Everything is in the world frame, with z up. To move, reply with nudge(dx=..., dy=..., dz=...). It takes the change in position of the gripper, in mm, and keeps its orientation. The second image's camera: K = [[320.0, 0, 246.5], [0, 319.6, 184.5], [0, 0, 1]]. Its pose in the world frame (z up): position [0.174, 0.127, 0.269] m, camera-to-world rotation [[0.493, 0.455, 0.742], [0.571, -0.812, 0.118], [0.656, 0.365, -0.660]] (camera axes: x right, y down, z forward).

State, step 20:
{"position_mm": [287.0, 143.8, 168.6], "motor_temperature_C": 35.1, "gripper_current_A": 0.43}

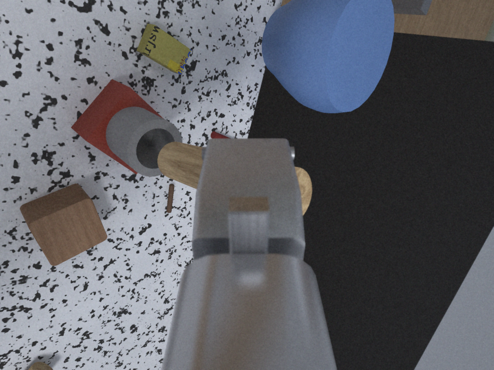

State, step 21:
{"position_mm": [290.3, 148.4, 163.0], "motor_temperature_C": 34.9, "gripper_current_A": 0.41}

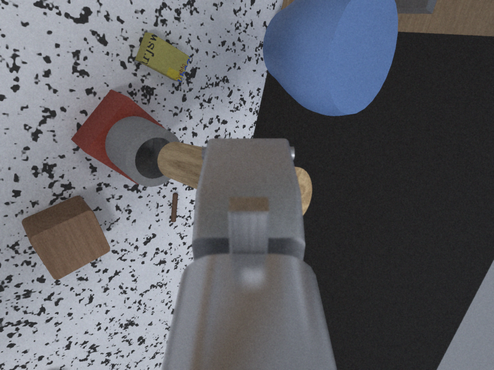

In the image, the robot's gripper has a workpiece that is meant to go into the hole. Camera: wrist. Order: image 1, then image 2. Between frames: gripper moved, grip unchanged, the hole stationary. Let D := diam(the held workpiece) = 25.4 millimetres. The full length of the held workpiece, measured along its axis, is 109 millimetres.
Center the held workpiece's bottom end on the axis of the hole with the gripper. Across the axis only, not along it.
nudge(dx=-3.7, dy=-6.3, dz=0.0)
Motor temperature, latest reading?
34.9 C
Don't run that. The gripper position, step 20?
[287.0, 143.8, 168.6]
